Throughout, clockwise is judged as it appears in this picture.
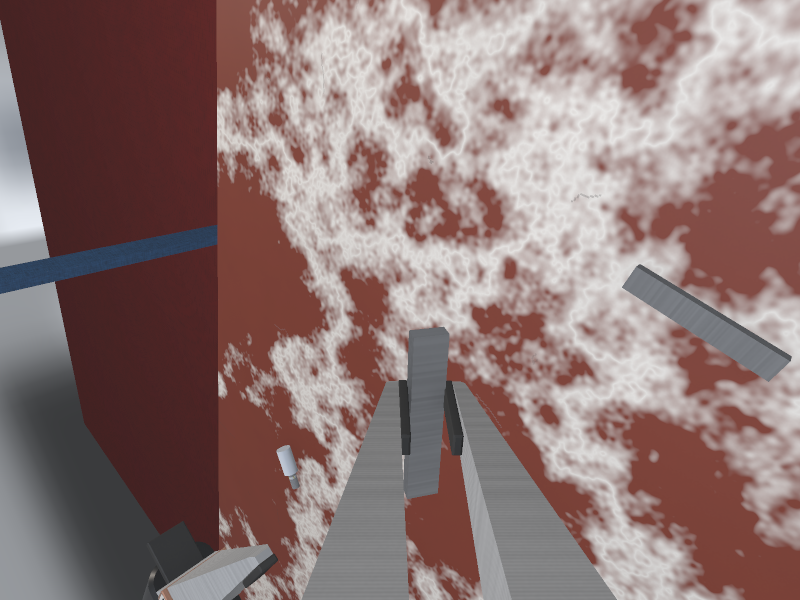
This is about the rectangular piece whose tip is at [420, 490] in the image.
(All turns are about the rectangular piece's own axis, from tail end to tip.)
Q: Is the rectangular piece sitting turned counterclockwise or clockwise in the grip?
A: Counterclockwise
